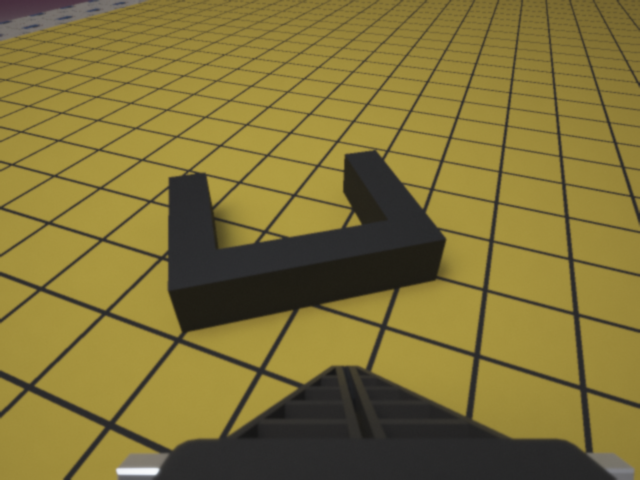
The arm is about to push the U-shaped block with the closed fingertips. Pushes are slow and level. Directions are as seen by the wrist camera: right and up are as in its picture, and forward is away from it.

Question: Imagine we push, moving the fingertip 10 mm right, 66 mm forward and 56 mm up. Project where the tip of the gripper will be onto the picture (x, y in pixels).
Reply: [355, 227]

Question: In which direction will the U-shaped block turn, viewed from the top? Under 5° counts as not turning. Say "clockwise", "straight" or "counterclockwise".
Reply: counterclockwise

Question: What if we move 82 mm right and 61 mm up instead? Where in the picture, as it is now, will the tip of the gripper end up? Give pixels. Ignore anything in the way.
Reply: [566, 206]
